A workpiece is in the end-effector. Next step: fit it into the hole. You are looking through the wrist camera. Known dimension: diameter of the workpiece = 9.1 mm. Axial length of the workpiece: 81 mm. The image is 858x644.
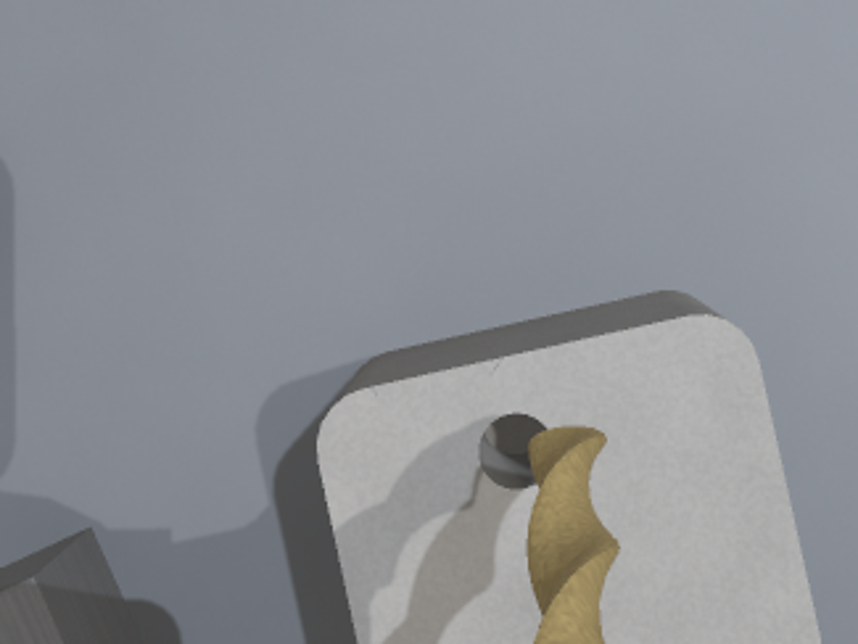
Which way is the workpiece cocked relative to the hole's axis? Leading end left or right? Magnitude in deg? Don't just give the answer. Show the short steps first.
Leading end at (567, 442)
30 mm back along its center line: (575, 592)
If it were straight, that would be at (584, 514)
The difference has a component of 7.9 px left
At about 10.95 px/mm, that's 7.9 / 10.95 = 0.7 mm
Its back end leans asin(0.7 / 30) = 1° that way, so its leading end points right
So: 1° right
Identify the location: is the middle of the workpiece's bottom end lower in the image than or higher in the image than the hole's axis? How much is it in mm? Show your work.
Leading end at (567, 442), hole at (516, 451)
Gap along the axis ≈ 19.6 mm
Pushed straight in, it lands at (560, 409)
Its miss has a component of 42.0 px toward the top of the picture
Scale that way ≈ 7.71 px/mm
Offset = 42.0 / 7.71 = 5.4 mm
So: 5.4 mm higher
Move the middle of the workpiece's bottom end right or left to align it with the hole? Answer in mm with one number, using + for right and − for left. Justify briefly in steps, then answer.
Leading end at (567, 442), hole at (516, 451)
Gap along the axis ≈ 19.6 mm
Pushed straight in, it lands at (560, 409)
Its miss has a component of 43.5 px right
Scale that way ≈ 7.68 px/mm
Offset = 43.5 / 7.68 = 5.7 mm
So: -5.7
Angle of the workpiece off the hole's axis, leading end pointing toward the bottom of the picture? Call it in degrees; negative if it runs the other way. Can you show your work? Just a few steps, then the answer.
Leading end at (567, 442)
30 mm back along its center line: (575, 592)
If it were straight, that would be at (584, 514)
The difference has a component of 81.1 px toward the bottom of the picture
At about 11.02 px/mm, that's 81.1 / 11.02 = 7.4 mm
Its back end leans asin(7.4 / 30) = 14° that way, so its leading end points toward the top of the picture
So: -14
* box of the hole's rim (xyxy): [478, 413, 554, 489]
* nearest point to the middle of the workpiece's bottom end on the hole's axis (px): (518, 490)
